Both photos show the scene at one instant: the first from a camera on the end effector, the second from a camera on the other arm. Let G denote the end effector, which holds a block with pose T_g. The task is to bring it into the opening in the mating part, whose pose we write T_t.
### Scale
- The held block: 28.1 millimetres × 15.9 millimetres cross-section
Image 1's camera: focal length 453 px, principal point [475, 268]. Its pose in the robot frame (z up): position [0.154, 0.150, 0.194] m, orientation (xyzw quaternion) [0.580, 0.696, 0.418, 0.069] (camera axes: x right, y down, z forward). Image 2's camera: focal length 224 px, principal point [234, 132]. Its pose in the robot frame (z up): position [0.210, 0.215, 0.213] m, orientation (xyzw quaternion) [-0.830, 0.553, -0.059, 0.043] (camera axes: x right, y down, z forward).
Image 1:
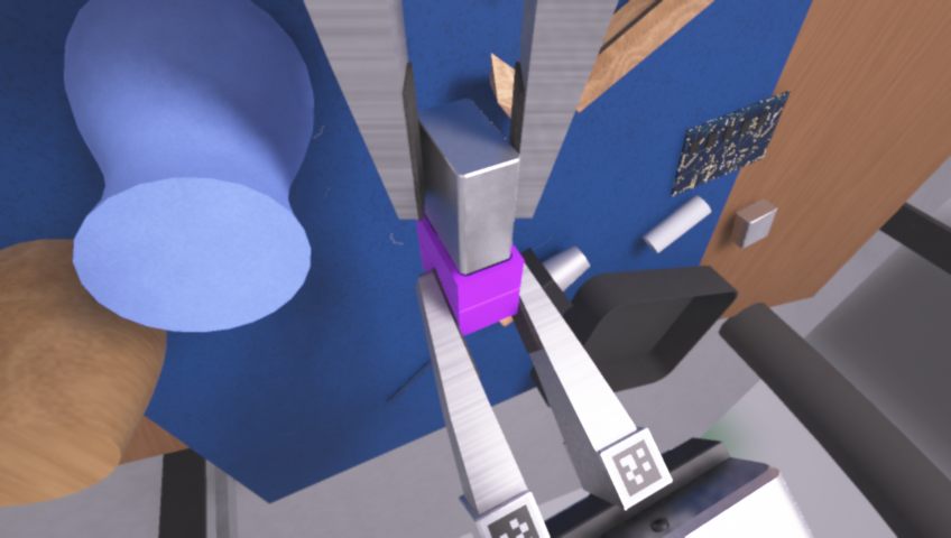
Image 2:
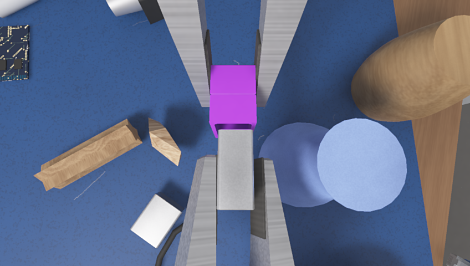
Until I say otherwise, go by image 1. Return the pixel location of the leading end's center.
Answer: [466, 233]
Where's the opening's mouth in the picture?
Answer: [466, 233]
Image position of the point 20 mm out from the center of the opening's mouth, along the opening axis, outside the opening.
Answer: [466, 183]
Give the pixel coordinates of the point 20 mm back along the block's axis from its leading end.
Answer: [465, 180]
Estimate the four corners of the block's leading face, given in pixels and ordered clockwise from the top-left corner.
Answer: [423, 211], [470, 196], [512, 257], [461, 276]
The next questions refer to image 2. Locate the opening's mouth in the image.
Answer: [233, 131]
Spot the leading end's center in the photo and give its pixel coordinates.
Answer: [235, 135]
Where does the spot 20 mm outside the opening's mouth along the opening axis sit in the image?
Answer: [233, 170]
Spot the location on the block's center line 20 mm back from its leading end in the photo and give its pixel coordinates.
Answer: [235, 175]
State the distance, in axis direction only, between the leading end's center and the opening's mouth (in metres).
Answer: 0.0029
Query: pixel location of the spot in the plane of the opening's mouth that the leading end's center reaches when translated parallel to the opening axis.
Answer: [235, 130]
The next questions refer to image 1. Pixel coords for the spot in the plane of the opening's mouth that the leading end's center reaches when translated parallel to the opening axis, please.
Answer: [466, 239]
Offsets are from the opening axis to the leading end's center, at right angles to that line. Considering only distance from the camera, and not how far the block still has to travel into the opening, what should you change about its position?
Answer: Move it farther from the camera
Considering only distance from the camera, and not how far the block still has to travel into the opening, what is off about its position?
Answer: It is too close to the camera
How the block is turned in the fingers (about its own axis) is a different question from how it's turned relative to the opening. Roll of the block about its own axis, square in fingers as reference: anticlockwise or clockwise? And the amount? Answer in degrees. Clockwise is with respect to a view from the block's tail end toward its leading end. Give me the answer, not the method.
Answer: 25.0° anticlockwise
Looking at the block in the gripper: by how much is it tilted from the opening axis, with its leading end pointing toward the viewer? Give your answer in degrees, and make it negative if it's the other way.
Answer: 0.1
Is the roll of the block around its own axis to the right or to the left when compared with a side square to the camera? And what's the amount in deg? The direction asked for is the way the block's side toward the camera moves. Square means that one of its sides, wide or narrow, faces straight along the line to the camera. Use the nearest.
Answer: 24.6° right
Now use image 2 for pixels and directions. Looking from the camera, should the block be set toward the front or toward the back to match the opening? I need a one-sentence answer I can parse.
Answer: It should be set toward the back.
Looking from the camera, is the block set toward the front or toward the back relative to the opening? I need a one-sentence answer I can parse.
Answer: It is set toward the front.
